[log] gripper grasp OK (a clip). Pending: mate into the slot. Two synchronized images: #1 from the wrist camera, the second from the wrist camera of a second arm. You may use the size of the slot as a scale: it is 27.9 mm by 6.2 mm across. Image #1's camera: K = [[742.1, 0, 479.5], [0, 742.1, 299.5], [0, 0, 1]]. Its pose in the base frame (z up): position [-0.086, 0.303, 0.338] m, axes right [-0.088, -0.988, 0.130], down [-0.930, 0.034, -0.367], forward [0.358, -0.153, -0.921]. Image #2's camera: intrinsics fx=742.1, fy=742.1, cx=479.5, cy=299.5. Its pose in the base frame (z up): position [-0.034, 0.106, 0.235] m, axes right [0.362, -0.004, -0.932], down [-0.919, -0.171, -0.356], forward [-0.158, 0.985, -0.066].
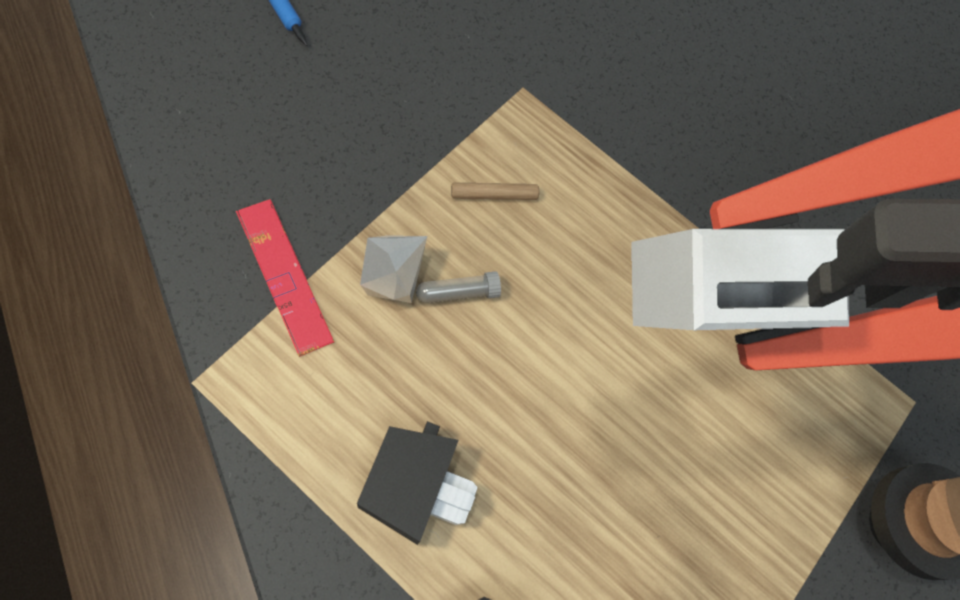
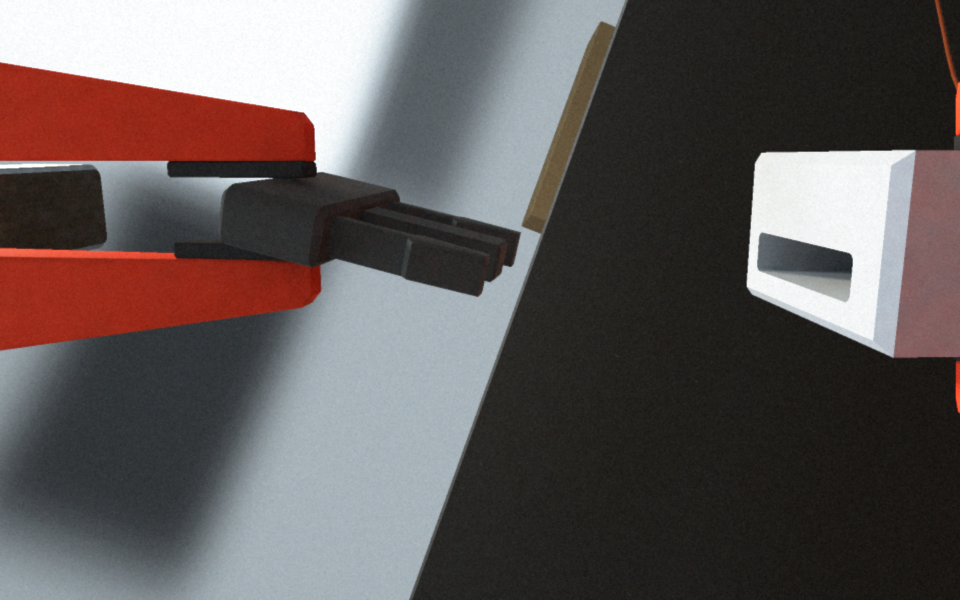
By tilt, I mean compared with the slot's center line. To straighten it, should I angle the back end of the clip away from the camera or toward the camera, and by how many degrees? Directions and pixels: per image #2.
Toward the camera, 13.9 degrees
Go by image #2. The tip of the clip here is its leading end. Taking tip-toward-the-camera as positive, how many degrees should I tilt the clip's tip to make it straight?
-13.9 degrees
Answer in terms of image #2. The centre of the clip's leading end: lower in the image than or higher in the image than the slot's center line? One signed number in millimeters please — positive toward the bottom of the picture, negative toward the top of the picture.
-0.5
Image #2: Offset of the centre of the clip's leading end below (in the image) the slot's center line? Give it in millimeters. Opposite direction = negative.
-0.5
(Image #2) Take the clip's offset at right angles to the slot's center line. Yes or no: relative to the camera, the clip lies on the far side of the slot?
Yes
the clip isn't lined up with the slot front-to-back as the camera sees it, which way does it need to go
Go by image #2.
forward, toward the camera
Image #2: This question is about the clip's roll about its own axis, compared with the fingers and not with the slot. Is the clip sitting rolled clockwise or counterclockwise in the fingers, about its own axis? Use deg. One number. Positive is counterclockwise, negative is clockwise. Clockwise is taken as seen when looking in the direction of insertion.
-2.3
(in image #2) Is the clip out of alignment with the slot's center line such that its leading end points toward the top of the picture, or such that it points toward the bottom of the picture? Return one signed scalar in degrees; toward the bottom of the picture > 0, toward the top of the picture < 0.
+14.6
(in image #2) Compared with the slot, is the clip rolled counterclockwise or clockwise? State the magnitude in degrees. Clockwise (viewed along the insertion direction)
4.1° clockwise
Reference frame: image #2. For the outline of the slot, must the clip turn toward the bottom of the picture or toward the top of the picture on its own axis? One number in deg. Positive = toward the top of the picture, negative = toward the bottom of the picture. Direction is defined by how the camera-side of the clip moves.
+4.1
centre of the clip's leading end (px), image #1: x=880, y=293
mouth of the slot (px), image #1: x=771, y=294
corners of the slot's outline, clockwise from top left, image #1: x=716, y=281, x=825, y=280, x=825, y=306, x=717, y=309
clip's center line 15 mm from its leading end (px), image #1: x=922, y=271
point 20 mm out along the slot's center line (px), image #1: x=827, y=293
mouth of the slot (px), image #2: x=798, y=263
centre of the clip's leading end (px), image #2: x=501, y=261
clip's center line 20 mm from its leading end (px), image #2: x=374, y=228
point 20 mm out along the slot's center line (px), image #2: x=658, y=264
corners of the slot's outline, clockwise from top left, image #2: x=759, y=231, x=854, y=253, x=849, y=304, x=756, y=270
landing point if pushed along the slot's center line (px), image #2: x=781, y=259
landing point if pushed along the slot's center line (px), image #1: x=750, y=296
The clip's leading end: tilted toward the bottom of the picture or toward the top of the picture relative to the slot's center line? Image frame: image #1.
down
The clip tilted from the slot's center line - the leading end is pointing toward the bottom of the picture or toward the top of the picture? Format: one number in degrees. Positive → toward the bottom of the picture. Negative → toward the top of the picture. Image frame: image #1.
+12.6
